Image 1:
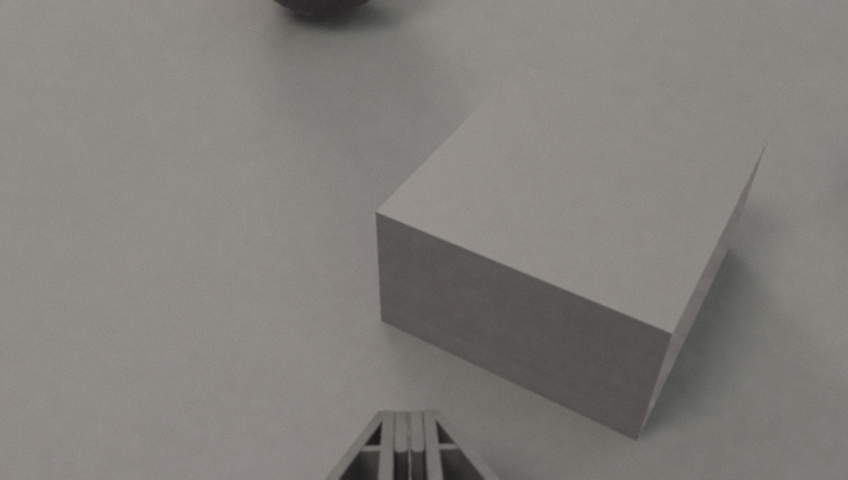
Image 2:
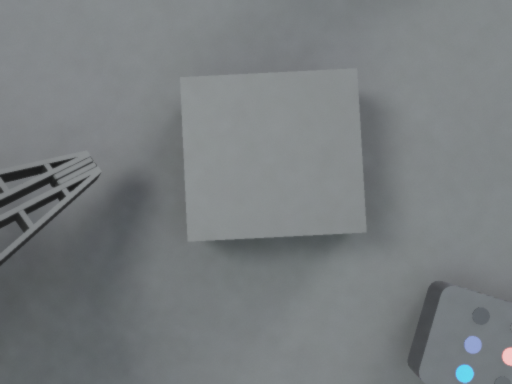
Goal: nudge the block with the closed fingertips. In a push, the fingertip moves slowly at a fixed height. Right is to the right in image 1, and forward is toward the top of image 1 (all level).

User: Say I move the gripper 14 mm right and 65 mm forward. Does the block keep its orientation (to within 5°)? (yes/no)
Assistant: no

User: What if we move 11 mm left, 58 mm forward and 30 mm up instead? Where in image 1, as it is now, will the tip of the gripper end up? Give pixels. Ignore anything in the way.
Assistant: (355, 90)
